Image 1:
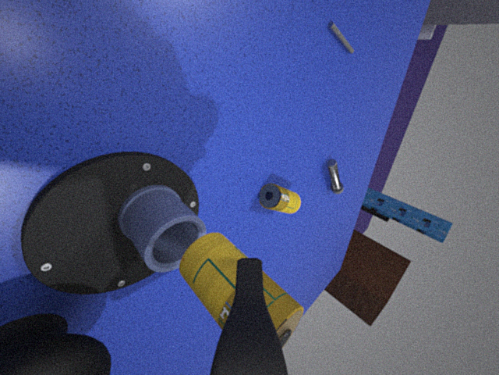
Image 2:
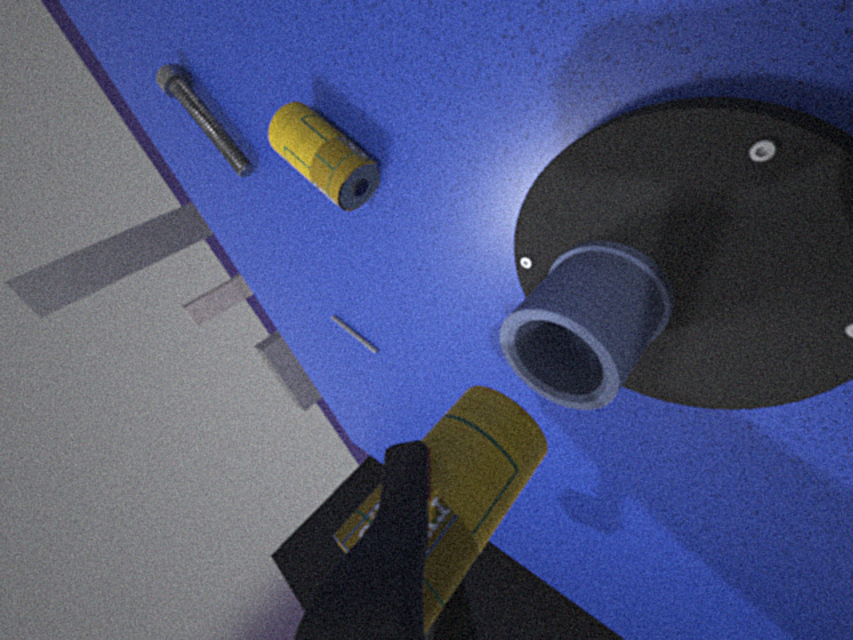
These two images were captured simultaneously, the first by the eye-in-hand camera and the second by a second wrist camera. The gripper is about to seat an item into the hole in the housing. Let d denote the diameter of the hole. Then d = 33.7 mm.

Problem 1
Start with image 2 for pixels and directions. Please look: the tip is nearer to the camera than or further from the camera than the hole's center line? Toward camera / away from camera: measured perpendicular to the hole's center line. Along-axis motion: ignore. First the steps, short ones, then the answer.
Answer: Image 2: tip at (504, 422), hole at (552, 362)
Image 1: tip at (204, 255), hole at (178, 244)
Let g be the gap along the axis, d the offset away from image 2's camera, and s the offset to the right in image 2
s ≈ -0.2 mm
In image 2 it looks 26.1 mm out along the axis: 0.79 g + 0.61 d = 26.1
In image 1 it looks 14.8 mm out along the axis: 0.75 g - 0.46 d - 0.47 s = 14.8
Solving: g = 25.6 mm, d = 9.7 mm
Answer: Further
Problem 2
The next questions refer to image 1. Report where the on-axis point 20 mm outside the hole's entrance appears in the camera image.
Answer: (194, 263)
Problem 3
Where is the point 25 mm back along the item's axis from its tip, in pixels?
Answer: (229, 283)
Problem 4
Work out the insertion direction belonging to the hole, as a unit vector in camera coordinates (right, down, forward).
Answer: [-0.68, -0.42, 0.60]
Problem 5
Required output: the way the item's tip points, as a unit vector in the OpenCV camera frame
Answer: [-0.68, -0.42, 0.60]
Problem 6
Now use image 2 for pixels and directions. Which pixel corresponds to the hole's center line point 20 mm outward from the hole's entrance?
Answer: (522, 400)
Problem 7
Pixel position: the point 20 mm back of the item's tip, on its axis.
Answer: (468, 466)
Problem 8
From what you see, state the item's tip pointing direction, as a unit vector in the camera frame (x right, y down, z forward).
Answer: [0.66, -0.57, 0.49]
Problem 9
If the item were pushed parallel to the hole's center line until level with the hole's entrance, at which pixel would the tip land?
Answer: (542, 374)
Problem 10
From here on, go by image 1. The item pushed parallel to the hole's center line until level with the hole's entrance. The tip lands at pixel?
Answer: (183, 232)
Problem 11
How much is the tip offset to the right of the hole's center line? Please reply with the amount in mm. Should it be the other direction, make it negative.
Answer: 7.2
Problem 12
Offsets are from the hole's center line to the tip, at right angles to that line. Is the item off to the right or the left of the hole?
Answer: It's off to the right.
